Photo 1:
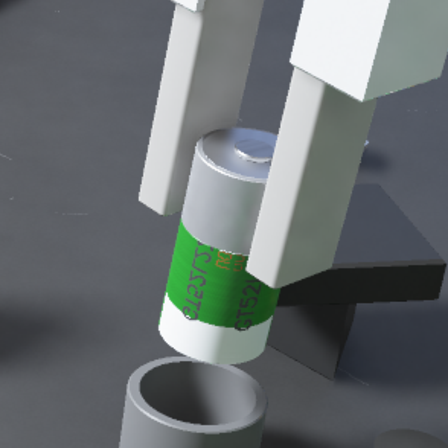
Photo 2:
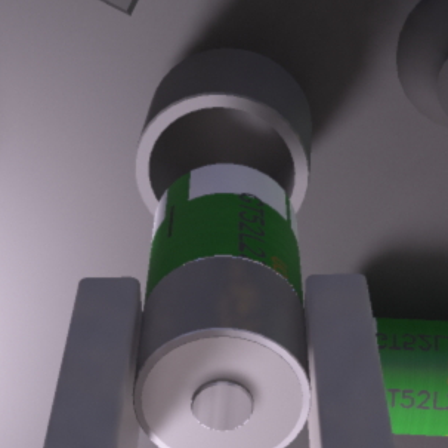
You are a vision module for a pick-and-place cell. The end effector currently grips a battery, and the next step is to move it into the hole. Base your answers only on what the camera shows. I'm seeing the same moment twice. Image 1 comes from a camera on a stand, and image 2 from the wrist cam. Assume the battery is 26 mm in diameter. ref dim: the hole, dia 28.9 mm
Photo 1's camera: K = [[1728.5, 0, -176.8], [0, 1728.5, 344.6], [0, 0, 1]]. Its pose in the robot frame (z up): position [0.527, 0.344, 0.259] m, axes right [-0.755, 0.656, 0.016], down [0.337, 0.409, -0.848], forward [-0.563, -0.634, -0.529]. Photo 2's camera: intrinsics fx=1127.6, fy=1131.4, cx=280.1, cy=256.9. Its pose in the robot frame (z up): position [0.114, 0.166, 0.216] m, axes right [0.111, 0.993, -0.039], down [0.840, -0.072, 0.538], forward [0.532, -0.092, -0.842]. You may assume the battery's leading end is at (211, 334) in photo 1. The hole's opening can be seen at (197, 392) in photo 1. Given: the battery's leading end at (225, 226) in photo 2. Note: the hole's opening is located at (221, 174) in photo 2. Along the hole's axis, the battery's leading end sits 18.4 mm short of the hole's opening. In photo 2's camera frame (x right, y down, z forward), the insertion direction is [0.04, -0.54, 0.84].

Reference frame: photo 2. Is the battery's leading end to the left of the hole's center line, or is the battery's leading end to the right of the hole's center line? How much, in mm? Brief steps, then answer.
Tip at (225, 226), hole at (221, 174)
Gap along the axis ≈ 18.4 mm
Pushed straight in, it lands at (233, 177)
Its miss has a component of 11.9 px right
Scale that way ≈ 5.1 px/mm
Offset = 11.9 / 5.1 = 2.3 mm
Final answer: Right, 2.3 mm
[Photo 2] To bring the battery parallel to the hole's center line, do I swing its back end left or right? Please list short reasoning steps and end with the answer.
Tip at (225, 226)
50 mm back along its center line: (222, 402)
If it were straight, that would be at (198, 404)
The difference has a component of 23.6 px right
At about 6.89 px/mm, that's 23.6 / 6.89 = 3.4 mm
Its back end leans asin(3.4 / 50) = 4° that way, so its tip points left
Final answer: Left
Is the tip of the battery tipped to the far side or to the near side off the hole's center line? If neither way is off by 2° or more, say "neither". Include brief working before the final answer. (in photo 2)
If it were straight, the battery would be seen about 31° from end-on
It's seen about 31° from end-on
Its back end leans 31 - 31 = 0°
Final answer: neither
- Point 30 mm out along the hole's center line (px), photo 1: (213, 288)
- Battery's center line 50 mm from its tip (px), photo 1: (254, 153)
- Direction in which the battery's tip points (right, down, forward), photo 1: [-0.06, 0.82, 0.57]
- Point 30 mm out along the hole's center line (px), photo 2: (207, 256)
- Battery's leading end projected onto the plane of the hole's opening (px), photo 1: (201, 397)
